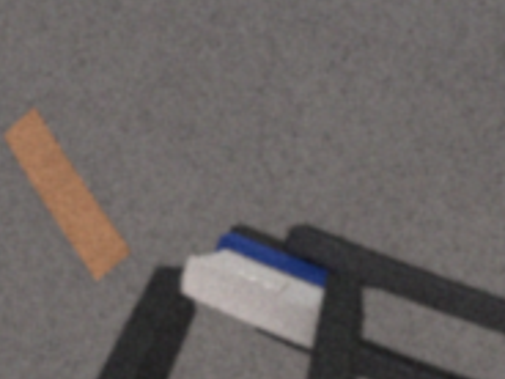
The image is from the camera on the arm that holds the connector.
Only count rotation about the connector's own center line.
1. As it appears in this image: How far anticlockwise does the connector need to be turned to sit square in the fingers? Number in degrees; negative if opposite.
21
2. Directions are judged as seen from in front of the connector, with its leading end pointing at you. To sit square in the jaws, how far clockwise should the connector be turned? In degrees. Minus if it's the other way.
21
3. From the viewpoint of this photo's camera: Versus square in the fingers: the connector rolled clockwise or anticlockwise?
Clockwise
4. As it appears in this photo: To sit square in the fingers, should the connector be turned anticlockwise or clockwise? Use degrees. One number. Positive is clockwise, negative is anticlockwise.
-21
